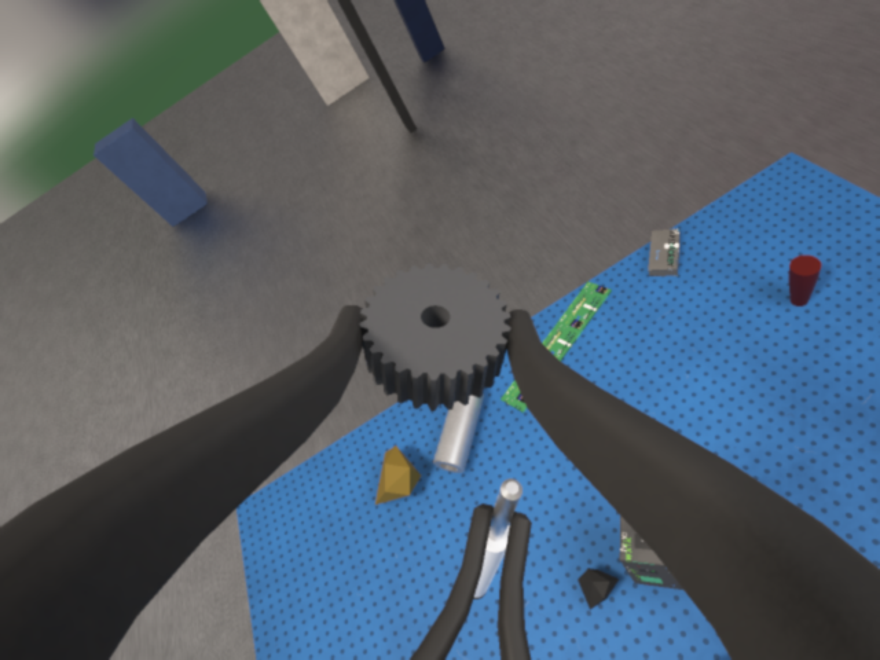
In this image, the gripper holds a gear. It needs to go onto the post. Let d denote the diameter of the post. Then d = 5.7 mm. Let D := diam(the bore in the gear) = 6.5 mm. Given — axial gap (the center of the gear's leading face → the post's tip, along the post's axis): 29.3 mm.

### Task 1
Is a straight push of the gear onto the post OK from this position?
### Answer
No. Tilt the gear's back end 4° toward the viewer, pivoting on its leading end. Shift the gear 24.2 mm to the right and 19.1 mm toward the viewer. Then guide it straight on.
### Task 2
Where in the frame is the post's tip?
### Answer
(512, 487)
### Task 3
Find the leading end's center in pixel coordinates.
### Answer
(434, 350)
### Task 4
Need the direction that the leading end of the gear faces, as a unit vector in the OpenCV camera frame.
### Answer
[-0.02, 0.62, 0.78]
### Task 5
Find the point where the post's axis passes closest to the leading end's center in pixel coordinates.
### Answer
(529, 442)
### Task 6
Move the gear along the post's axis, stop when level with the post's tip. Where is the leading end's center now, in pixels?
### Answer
(433, 406)
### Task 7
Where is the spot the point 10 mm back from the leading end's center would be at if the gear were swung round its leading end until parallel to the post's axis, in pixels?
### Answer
(434, 325)
